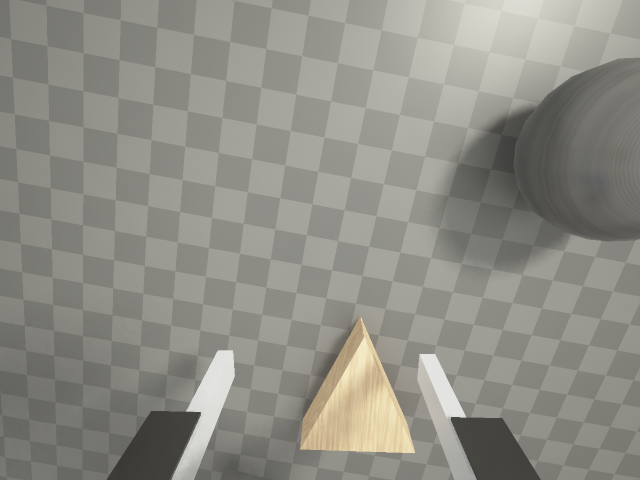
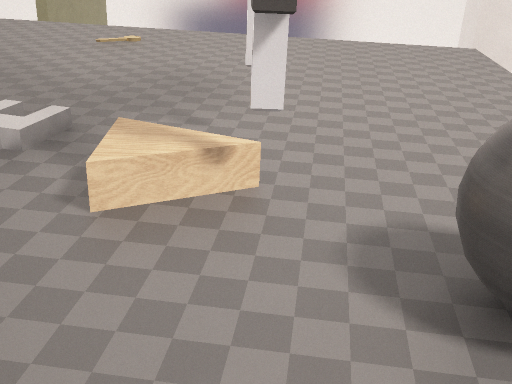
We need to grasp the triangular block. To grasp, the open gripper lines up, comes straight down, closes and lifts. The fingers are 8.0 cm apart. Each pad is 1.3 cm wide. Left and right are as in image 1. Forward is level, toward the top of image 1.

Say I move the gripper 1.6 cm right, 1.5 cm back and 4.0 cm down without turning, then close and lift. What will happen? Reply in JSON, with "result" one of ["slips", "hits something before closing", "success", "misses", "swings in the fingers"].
{"result": "success"}
